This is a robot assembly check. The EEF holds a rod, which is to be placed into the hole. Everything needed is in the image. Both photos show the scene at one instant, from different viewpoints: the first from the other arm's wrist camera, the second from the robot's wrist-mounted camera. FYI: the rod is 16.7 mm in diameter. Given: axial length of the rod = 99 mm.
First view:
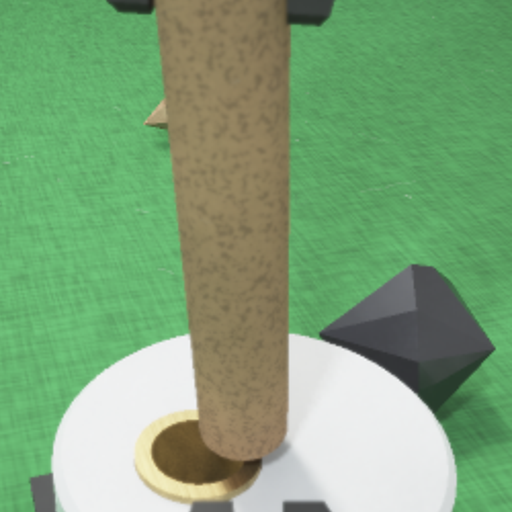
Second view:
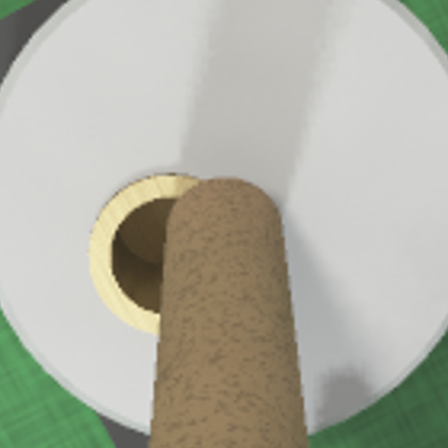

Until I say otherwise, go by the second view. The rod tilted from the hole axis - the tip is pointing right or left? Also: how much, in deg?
right, 3°

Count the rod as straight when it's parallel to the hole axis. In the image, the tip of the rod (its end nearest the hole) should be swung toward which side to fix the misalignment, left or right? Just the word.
left

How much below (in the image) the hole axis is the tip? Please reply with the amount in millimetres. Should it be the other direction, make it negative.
-4.7

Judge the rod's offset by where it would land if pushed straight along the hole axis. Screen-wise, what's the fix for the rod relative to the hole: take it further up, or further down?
Take it further down on the screen.

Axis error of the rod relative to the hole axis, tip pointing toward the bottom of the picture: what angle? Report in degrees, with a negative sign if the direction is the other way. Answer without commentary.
-11

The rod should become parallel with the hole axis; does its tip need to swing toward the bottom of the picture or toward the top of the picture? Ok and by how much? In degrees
down, 11°
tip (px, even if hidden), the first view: (243, 427)
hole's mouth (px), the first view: (198, 450)
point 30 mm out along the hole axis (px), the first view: (200, 318)
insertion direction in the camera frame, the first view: [-0.02, 0.83, 0.55]
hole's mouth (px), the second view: (170, 256)
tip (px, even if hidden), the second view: (224, 228)
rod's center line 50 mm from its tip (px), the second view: (228, 400)
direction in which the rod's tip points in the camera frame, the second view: [0.04, -0.38, 0.93]
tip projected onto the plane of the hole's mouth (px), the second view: (223, 224)
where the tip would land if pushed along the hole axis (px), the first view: (243, 439)
